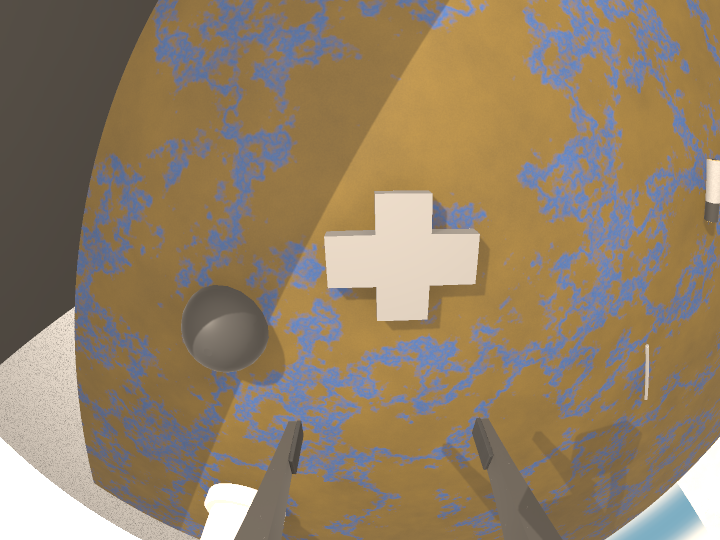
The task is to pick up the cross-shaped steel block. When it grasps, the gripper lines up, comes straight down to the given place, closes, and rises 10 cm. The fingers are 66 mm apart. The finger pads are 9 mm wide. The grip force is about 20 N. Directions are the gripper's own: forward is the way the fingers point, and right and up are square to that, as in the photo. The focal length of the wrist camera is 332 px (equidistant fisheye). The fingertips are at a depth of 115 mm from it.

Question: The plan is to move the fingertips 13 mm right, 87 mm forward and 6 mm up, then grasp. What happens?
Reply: It's held firmly, and lifts cleanly.
